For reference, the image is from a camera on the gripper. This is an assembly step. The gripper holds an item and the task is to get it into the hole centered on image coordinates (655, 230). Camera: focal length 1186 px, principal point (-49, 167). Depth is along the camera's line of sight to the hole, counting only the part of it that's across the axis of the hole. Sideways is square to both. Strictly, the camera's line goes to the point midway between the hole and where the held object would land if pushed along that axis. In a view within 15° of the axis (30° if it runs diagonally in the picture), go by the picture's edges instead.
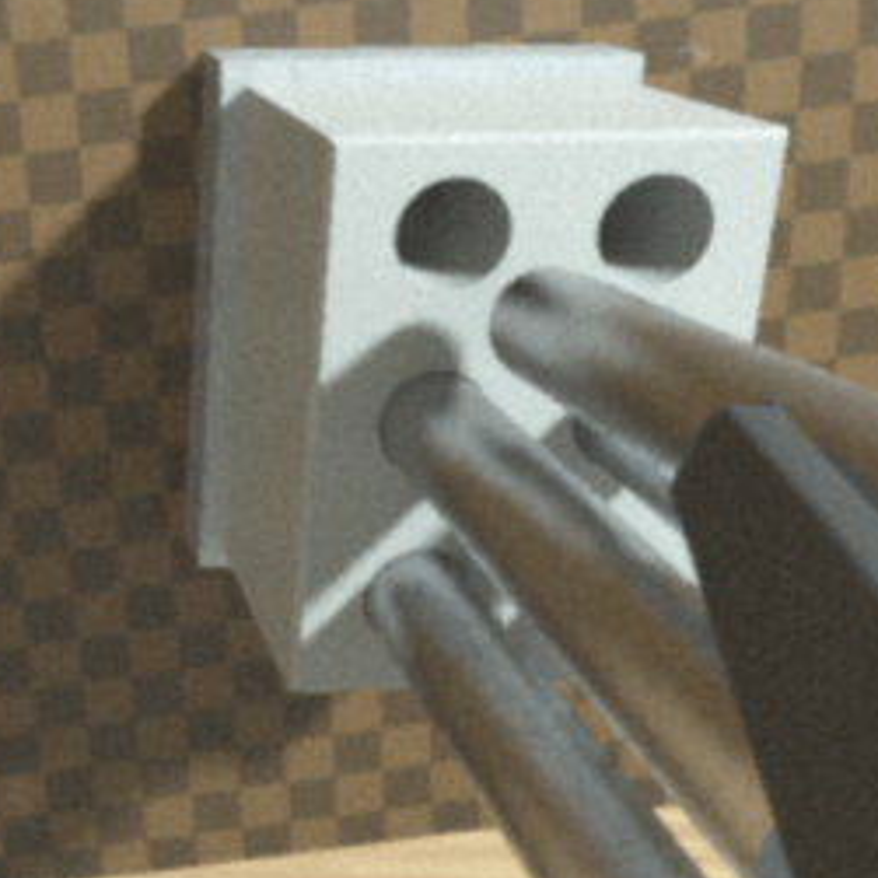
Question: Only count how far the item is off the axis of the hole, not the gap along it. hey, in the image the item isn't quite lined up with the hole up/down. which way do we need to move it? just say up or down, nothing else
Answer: up
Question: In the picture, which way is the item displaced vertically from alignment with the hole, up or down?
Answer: Down
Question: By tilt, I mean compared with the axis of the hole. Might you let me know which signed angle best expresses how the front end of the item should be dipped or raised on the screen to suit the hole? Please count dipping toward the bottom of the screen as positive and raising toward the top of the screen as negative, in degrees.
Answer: -5°
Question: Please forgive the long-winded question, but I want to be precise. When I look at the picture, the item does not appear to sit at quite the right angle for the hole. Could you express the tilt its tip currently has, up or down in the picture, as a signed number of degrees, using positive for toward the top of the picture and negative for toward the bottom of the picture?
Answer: -5°
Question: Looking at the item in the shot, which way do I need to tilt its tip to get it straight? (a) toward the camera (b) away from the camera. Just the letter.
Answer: a
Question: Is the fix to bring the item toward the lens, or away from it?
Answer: Away from the lens, 11.9 mm.
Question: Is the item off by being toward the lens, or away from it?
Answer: Toward the lens, 11.9 mm.
